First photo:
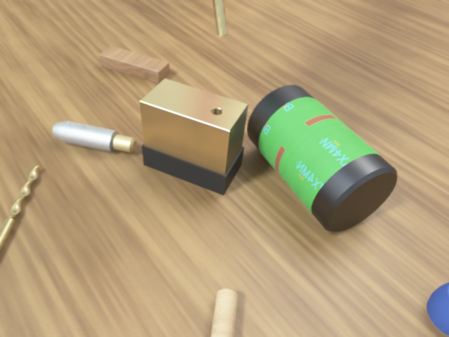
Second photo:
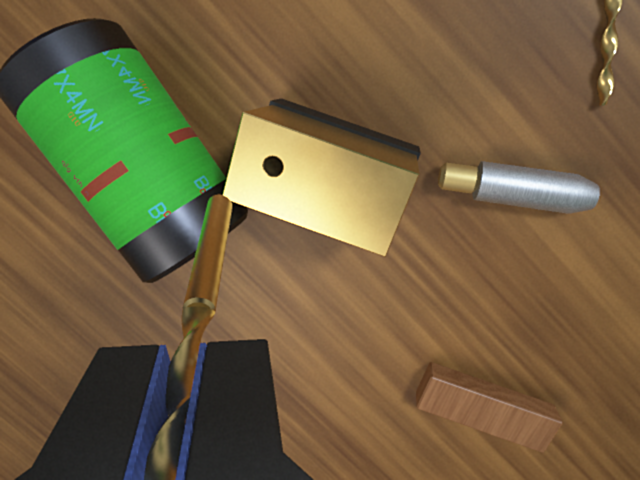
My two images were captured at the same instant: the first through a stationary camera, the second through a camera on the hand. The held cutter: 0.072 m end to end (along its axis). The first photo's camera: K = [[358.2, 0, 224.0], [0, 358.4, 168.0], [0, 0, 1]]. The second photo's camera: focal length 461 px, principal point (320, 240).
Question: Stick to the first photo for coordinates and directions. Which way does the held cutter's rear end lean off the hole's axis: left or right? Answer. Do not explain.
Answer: left
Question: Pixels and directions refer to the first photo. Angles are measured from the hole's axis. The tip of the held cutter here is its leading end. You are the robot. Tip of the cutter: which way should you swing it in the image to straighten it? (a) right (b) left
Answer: b
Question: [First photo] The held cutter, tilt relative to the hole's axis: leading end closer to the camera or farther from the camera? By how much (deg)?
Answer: 17 degrees closer
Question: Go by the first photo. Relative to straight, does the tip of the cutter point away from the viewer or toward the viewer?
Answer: toward
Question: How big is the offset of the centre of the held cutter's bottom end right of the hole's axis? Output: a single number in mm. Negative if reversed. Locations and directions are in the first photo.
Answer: 0.0
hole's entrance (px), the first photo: (216, 111)
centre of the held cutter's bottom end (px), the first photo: (222, 35)
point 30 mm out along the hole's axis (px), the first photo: (220, 61)
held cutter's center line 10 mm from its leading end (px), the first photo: (219, 12)
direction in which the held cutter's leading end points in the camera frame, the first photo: [0.13, 0.88, 0.46]
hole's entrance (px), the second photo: (273, 166)
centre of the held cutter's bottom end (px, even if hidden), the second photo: (220, 203)
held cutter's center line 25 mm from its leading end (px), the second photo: (205, 280)
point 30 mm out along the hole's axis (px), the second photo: (240, 189)
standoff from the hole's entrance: 43.3 mm
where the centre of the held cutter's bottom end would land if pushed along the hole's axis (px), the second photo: (273, 166)
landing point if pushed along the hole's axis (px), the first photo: (216, 111)
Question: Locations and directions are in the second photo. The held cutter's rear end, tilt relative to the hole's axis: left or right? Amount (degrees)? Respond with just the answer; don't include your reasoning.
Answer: 13 degrees right
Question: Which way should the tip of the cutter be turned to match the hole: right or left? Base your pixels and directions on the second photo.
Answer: Right
